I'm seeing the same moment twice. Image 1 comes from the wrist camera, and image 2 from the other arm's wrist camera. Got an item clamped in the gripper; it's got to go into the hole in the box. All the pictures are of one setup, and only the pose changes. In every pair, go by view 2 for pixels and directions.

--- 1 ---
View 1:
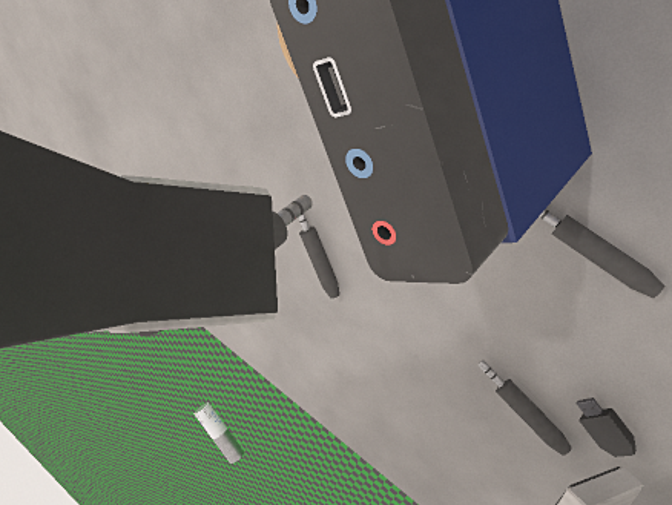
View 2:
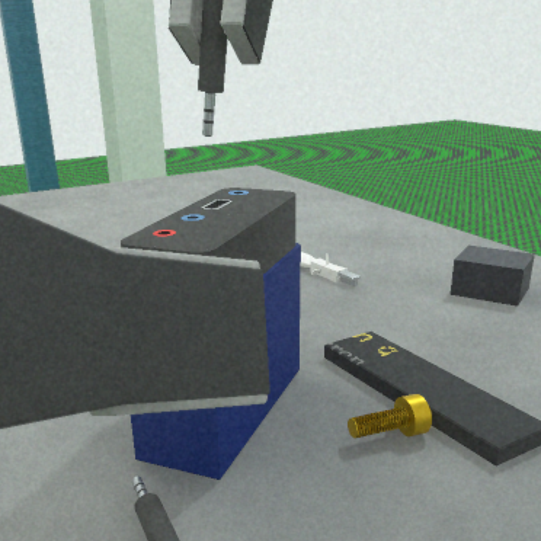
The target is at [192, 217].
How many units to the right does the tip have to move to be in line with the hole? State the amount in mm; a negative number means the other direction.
-6.4
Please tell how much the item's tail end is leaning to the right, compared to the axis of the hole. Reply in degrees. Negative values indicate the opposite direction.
6.9
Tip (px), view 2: [207, 136]
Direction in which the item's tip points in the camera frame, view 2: [-0.10, 0.90, 0.42]

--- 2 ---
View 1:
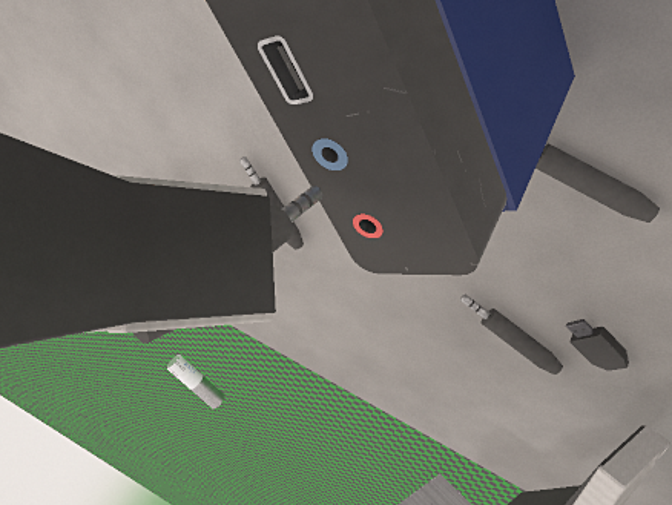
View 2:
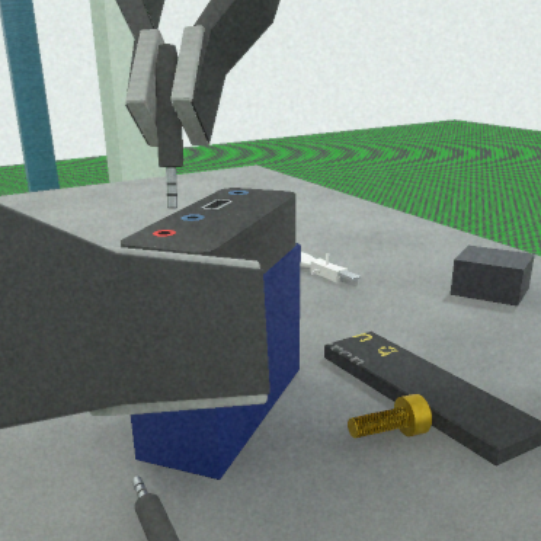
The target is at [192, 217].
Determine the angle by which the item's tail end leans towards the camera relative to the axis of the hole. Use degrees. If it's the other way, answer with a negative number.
-13.3
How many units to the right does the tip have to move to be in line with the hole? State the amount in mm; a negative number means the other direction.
6.8
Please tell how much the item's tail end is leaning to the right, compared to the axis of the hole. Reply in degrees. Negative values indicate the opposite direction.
2.1
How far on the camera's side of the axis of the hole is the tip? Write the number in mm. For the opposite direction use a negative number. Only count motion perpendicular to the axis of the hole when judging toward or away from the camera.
3.4
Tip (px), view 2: [172, 208]
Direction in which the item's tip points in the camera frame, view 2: [0.01, 0.98, 0.20]
